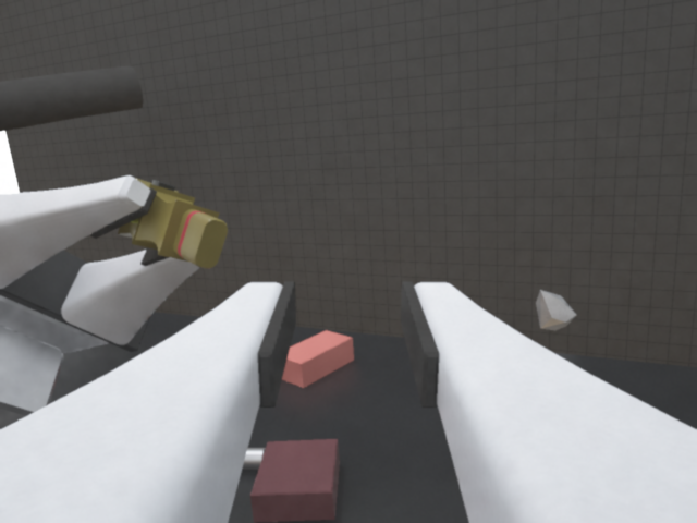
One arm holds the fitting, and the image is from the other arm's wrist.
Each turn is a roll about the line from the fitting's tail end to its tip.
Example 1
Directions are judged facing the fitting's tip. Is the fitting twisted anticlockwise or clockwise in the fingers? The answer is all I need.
anticlockwise
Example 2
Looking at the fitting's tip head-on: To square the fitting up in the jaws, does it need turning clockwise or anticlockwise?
clockwise
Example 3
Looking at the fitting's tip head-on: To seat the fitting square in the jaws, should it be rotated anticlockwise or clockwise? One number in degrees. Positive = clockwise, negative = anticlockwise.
17
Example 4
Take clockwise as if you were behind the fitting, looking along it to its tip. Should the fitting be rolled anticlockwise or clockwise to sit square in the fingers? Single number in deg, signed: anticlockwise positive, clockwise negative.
17
